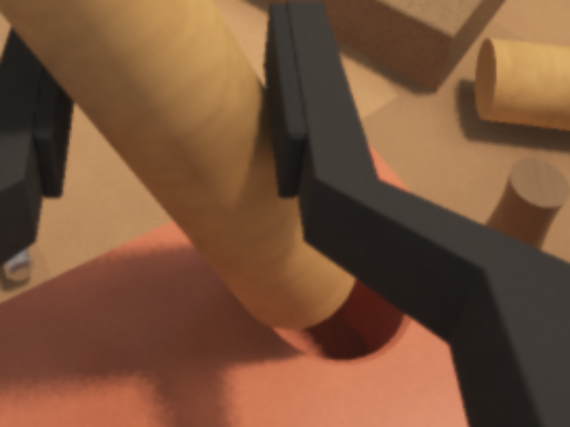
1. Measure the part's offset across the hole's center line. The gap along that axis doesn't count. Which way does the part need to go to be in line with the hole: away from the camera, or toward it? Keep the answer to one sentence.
It needs to go away from the camera.

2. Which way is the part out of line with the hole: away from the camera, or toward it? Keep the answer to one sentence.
It is out of line toward the camera.

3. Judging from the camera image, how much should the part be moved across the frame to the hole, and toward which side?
6.0 mm toward the right

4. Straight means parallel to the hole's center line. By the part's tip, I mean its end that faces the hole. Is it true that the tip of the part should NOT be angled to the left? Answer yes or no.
no

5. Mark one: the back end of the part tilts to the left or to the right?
left

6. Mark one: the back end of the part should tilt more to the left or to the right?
right
